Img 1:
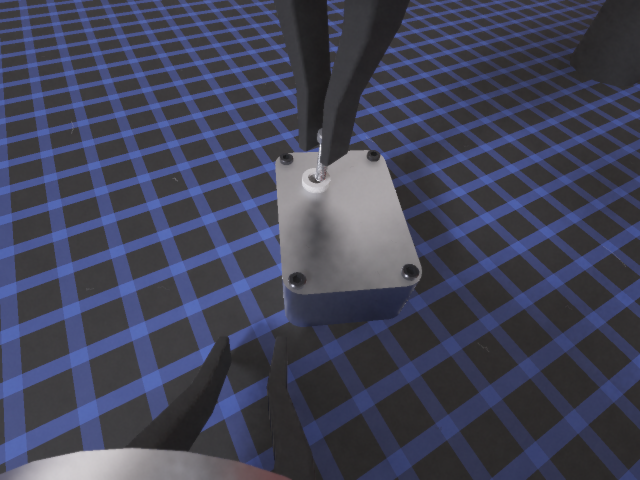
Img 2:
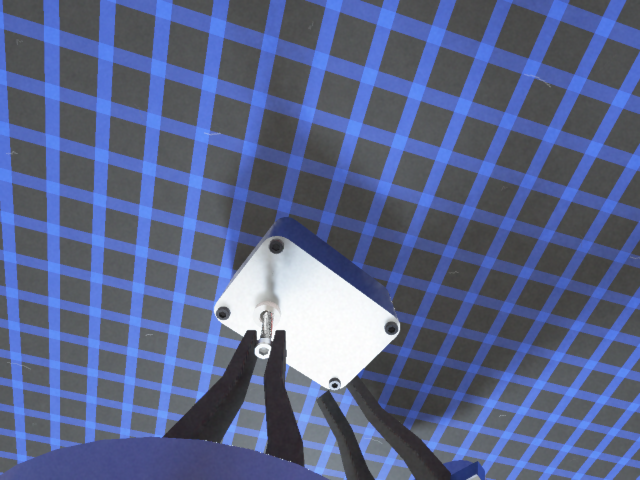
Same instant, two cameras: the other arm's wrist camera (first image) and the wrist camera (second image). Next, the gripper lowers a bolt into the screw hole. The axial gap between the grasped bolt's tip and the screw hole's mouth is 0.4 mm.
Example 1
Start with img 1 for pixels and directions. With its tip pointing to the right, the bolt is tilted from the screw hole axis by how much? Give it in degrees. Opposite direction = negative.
-4
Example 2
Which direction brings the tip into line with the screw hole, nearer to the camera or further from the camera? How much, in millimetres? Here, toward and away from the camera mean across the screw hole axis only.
0 mm
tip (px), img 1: (320,177)
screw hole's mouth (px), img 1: (316,177)
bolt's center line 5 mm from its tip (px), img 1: (321,169)
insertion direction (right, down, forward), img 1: [-0.05, 0.58, 0.82]
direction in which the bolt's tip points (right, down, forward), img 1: [-0.11, 0.52, 0.85]
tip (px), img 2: (269,315)
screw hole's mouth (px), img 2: (266,317)
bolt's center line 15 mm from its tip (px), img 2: (266,335)
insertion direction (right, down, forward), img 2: [0.00, -0.34, 0.94]
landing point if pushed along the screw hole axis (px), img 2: (269,315)
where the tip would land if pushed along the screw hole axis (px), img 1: (320,178)
